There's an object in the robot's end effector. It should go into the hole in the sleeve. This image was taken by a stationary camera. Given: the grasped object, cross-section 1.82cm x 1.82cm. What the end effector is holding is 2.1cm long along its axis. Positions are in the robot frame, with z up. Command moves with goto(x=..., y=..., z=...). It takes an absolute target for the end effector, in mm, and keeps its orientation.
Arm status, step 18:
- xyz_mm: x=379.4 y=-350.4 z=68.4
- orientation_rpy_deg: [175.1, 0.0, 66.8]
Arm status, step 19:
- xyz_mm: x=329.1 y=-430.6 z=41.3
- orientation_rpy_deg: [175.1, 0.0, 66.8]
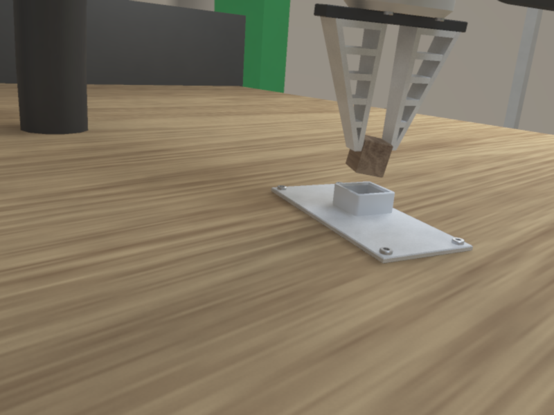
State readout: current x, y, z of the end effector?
x=329.1 y=-430.6 z=41.3
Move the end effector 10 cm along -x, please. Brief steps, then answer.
Now at x=329.1 y=-430.6 z=41.3
Move by x=-100.0 y=0.0 z=0.0
x: 329.1 - 100.0 = 229.1
y: -430.6 + 0.0 = -430.6
z: 41.3 + 0.0 = 41.3
So: goto(x=229.1, y=-430.6, z=41.3)
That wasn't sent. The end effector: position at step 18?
x=379.4 y=-350.4 z=68.4
